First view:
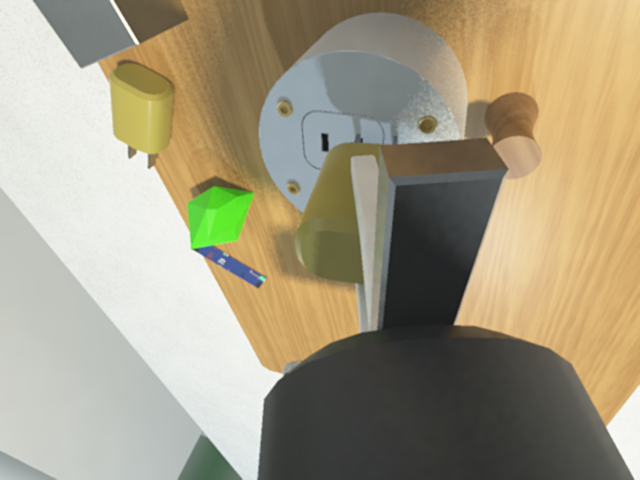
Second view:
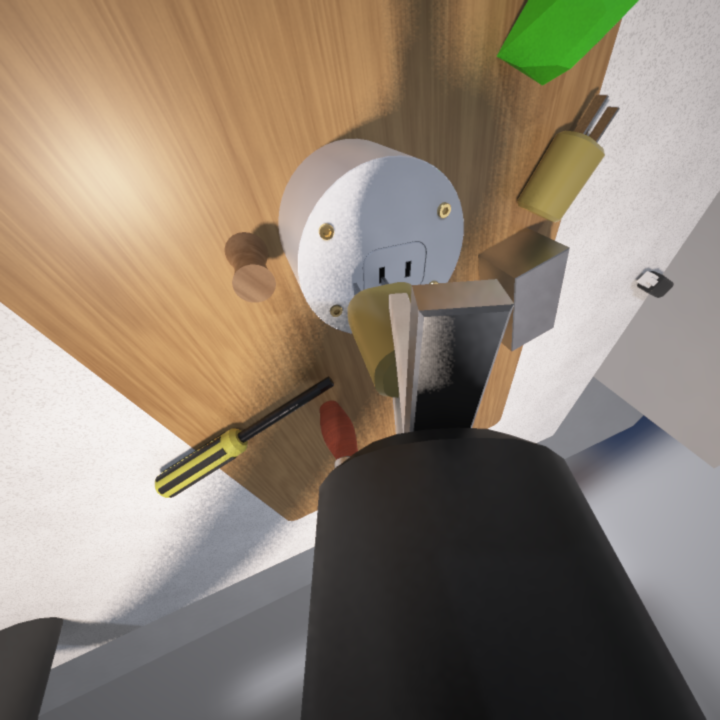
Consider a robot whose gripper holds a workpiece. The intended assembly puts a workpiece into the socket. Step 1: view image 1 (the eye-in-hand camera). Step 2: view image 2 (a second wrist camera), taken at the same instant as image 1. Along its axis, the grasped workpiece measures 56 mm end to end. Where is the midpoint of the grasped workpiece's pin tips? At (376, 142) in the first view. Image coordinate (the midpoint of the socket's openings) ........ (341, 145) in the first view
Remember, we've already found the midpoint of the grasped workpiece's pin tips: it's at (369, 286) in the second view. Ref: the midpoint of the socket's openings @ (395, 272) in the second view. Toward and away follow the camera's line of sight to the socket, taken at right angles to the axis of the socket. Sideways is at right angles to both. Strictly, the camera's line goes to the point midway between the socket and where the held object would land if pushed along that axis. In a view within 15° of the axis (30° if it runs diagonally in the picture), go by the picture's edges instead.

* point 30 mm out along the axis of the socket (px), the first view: (315, 193)
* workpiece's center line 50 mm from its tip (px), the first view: (353, 242)
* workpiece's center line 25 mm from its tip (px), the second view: (388, 317)
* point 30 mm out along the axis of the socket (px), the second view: (429, 307)
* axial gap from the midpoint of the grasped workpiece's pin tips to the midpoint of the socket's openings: 1 mm
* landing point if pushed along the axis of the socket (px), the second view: (368, 285)
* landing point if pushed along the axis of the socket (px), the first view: (377, 141)
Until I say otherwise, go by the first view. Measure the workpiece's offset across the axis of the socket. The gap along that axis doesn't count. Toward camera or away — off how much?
8 mm toward the camera.
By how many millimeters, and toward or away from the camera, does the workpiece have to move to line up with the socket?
8 mm away from the camera.
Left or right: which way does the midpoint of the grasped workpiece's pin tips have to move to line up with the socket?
left
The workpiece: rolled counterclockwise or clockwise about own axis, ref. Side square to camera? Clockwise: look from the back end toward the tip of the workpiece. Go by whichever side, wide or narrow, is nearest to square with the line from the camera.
counterclockwise
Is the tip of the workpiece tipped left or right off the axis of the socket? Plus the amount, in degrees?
left, 5°
